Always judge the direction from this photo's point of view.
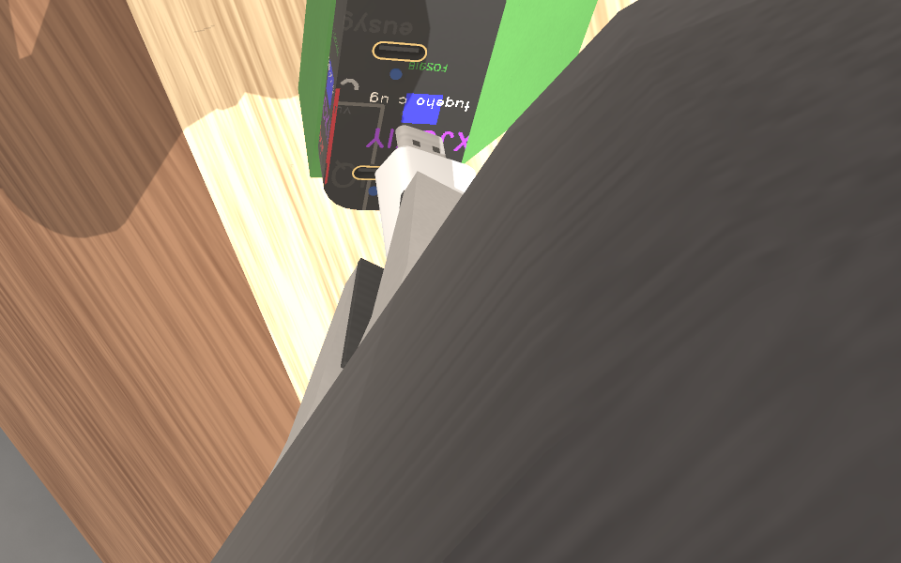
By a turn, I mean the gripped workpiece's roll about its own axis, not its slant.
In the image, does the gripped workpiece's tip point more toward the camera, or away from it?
away
